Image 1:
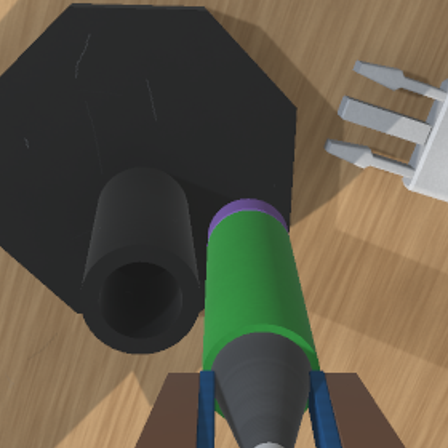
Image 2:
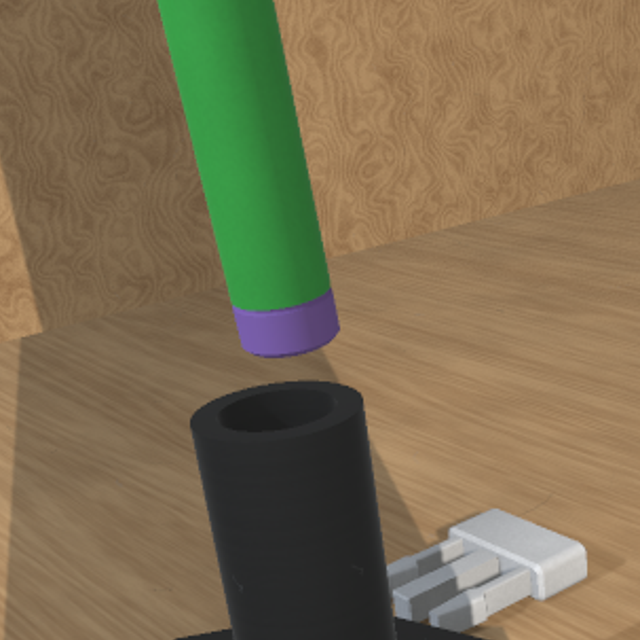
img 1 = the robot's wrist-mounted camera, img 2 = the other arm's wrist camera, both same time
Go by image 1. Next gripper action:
Tilt the grasped marker's back end 5 deg to the right, pivoting on its leading end. Shift the grasped marker 2.44 cm to the left and 1.25 cm away from the viewer. Then guide it straight in.
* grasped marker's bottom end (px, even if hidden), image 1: x=248, y=235
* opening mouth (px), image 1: x=140, y=300
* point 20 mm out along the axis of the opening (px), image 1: x=139, y=343
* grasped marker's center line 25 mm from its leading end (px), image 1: x=252, y=281
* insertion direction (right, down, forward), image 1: [-0.08, -0.34, 0.94]
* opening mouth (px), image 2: x=277, y=409
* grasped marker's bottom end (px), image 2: x=292, y=341
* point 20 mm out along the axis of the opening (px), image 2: x=254, y=279
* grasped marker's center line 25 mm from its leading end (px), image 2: x=259, y=195
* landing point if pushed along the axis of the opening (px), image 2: x=294, y=354
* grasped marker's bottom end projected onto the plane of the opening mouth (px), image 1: x=246, y=231

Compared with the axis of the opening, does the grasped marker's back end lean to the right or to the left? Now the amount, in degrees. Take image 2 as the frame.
3 deg left

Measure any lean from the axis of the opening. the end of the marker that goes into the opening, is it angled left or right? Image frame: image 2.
right
